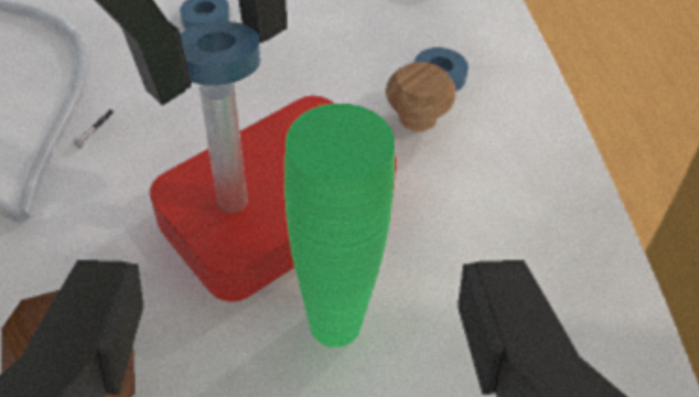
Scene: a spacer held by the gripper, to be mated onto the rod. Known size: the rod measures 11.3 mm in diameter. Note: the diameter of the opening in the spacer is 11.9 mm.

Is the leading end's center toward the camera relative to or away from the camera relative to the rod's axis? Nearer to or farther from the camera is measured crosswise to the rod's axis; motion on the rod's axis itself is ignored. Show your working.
Leading end at (217, 62), rod at (216, 87)
Gap along the axis ≈ 12.2 mm
Pushed straight on, it lands at (221, 92)
Its miss has a component of 5.0 px toward the camera
Scale that way ≈ 2.12 px/mm
Offset = 5.0 / 2.12 = 2.4 mm
Final answer: toward

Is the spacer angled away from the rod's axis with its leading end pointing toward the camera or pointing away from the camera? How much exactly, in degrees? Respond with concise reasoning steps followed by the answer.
Leading end at (217, 62)
10 mm back along its center line: (215, 33)
If it were straight, that would be at (214, 36)
The difference has a component of 2.9 px away from the camera
At about 2.07 px/mm, that's 2.9 / 2.07 = 1.4 mm
Its top leans asin(1.4 / 10) = 8° that way, so its leading end points toward the camera
Final answer: toward, 8 degrees
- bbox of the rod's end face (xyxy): [199, 75, 234, 99]
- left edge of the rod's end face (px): (199, 89)
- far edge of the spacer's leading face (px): (215, 41)
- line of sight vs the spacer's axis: 58 degrees
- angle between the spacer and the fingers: 10 degrees
